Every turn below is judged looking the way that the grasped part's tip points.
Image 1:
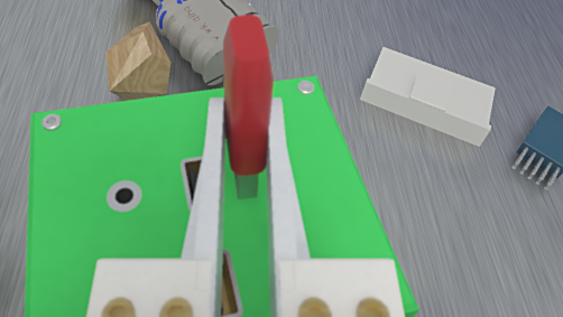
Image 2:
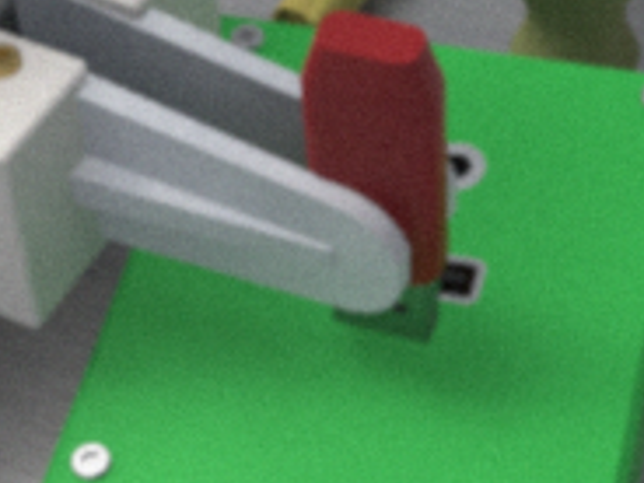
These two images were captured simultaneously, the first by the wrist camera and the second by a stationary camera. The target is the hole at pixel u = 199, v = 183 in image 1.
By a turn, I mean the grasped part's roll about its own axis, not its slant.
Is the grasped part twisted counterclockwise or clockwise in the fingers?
Counterclockwise

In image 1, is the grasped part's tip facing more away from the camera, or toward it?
Away

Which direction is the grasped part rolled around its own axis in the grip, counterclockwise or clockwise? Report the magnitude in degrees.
Counterclockwise, 9 degrees
